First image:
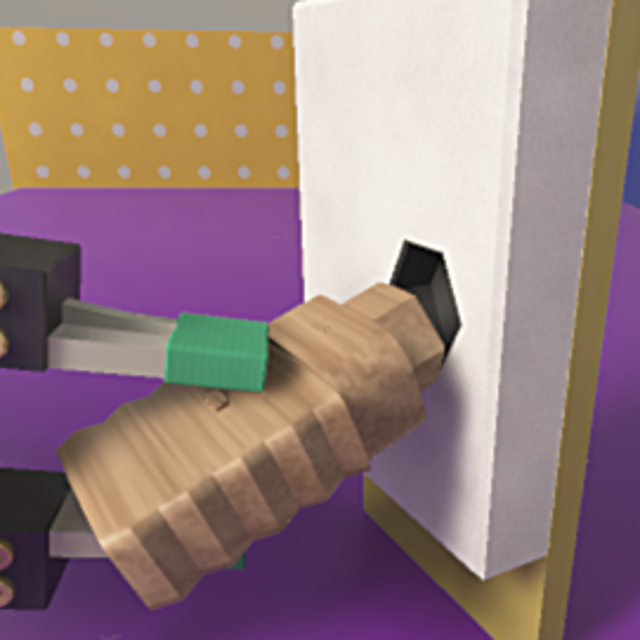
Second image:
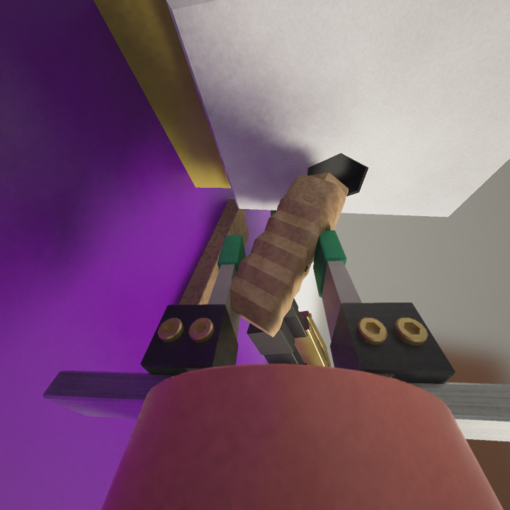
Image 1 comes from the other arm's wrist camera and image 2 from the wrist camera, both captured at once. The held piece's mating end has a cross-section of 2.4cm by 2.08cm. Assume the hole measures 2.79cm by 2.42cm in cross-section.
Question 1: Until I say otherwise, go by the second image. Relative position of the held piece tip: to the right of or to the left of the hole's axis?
Left
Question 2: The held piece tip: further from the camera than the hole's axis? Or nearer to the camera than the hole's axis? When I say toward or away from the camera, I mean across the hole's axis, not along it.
Further
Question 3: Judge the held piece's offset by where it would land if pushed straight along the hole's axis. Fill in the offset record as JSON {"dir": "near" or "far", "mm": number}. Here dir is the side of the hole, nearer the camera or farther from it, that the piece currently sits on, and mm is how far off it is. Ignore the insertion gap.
{"dir": "far", "mm": 2.1}
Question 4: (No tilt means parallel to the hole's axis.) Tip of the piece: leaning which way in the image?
Right
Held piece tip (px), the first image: (411, 329)
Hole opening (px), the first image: (421, 306)
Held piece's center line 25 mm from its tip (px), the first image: (313, 391)
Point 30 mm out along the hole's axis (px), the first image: (290, 327)
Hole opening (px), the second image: (334, 180)
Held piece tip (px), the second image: (325, 190)
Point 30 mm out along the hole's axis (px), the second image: (333, 232)
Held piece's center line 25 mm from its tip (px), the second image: (302, 229)
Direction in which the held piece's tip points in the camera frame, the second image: [0.51, -0.81, 0.30]
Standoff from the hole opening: 3.9 mm
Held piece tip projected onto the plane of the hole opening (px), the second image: (325, 184)
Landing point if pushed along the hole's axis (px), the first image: (427, 326)
